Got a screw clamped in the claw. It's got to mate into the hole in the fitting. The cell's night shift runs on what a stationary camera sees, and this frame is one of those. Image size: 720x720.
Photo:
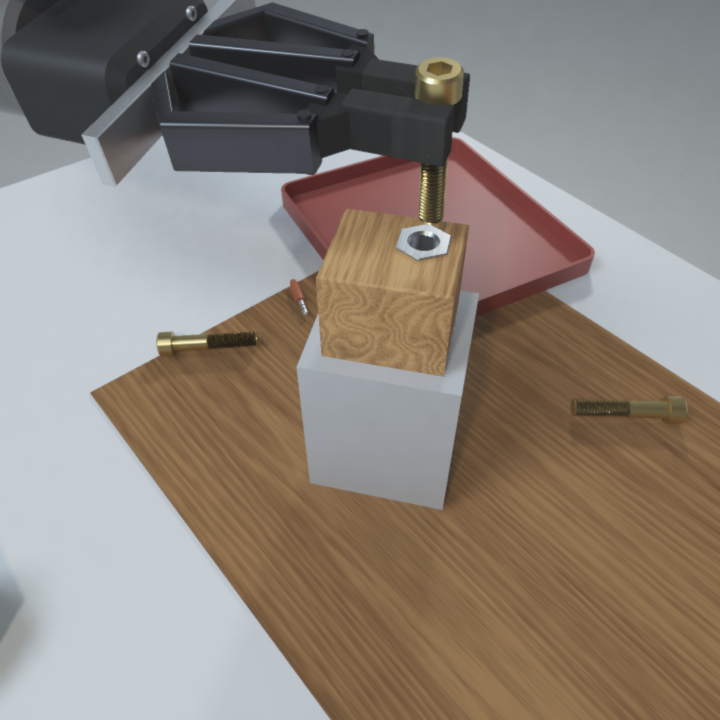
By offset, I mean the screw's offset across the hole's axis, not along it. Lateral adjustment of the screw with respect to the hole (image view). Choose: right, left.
Left
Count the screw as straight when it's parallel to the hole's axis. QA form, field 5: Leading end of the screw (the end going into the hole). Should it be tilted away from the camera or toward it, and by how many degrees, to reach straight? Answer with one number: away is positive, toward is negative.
-5°
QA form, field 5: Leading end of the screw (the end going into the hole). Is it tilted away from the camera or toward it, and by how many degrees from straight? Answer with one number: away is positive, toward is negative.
5°
